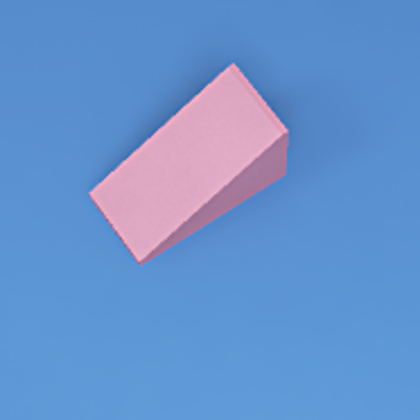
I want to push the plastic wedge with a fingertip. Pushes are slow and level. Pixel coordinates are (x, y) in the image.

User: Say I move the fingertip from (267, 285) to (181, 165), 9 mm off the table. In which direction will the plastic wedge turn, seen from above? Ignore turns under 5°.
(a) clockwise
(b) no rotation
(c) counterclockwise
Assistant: a
